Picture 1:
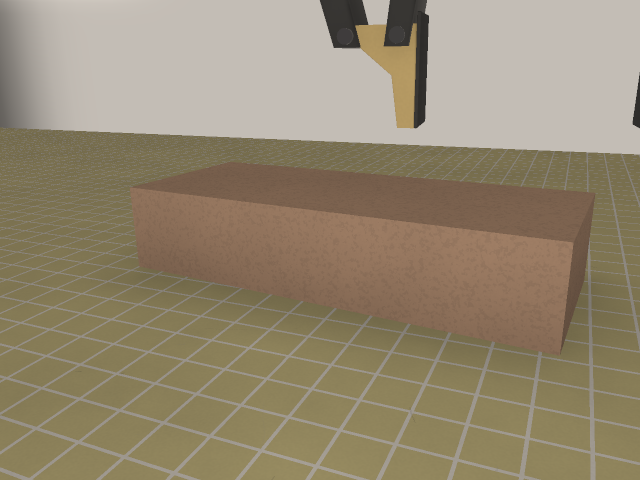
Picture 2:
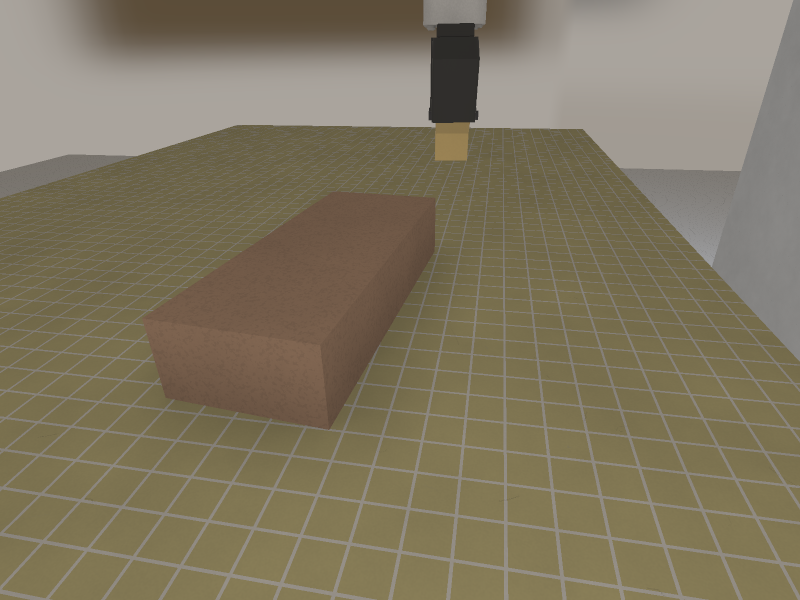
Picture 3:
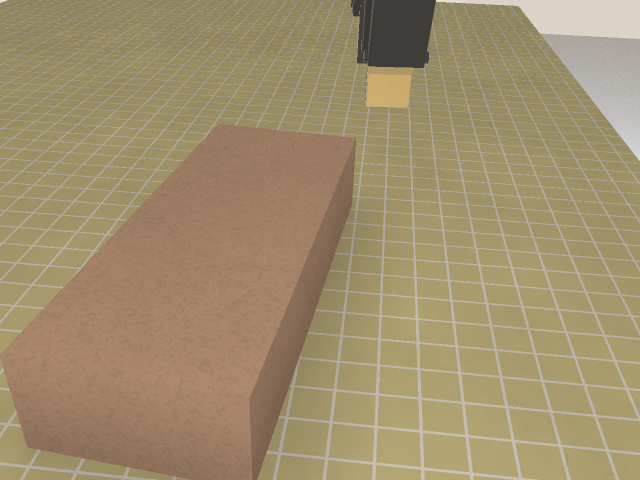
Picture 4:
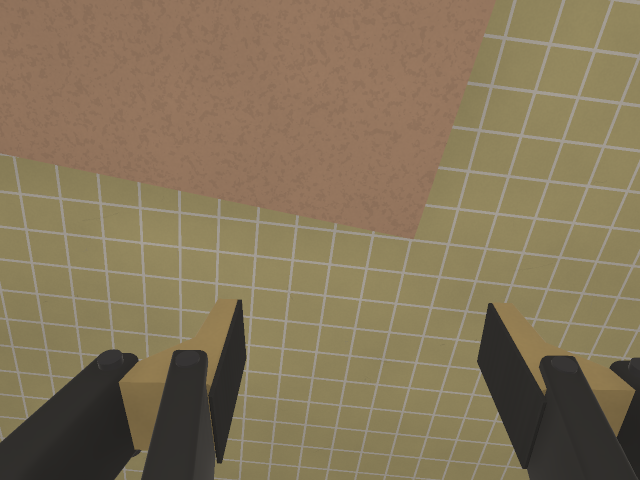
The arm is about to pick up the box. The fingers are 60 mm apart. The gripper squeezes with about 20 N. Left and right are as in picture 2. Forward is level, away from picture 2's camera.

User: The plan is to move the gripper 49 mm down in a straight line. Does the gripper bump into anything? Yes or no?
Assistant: No
